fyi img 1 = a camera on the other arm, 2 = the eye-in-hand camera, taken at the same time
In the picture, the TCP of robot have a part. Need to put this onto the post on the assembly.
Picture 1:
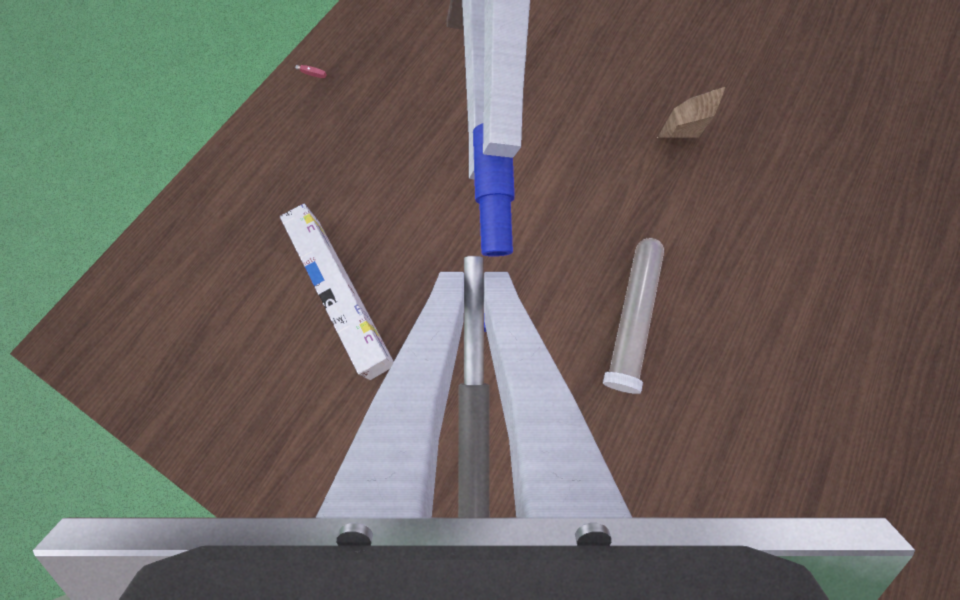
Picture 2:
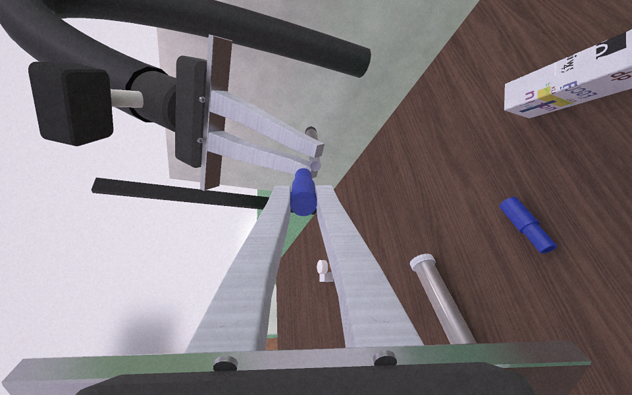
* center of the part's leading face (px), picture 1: [497, 253]
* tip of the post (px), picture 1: [473, 258]
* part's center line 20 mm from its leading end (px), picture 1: [494, 200]
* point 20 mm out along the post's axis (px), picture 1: [473, 206]
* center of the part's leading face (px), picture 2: [303, 175]
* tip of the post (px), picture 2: [315, 166]
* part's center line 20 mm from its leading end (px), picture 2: [303, 186]
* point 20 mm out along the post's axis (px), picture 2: [317, 177]
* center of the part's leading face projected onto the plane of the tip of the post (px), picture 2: [303, 175]
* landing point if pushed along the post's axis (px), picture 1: [497, 254]
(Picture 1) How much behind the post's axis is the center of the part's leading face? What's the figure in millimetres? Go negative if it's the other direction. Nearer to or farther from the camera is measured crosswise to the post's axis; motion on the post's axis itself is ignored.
-7
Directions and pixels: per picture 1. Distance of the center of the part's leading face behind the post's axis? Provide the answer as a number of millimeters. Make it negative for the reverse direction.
-7
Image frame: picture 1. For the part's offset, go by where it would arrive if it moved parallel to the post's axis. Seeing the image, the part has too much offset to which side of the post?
The right
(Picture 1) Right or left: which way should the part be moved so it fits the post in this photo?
left
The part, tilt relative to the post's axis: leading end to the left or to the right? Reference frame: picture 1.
right
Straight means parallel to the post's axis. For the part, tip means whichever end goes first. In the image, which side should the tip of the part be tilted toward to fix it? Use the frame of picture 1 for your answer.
Left
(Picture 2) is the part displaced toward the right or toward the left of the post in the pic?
toward the left
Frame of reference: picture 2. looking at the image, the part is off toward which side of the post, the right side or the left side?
the left side
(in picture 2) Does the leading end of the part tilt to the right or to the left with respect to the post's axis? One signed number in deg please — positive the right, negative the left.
0
